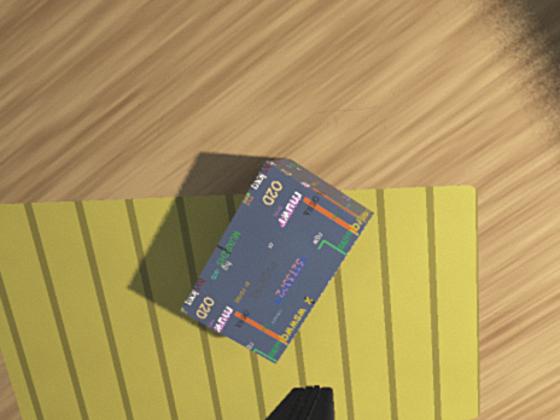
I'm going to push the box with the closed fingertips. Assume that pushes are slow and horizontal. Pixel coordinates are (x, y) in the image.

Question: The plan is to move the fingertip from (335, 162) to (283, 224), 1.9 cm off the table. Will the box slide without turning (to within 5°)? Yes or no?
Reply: No
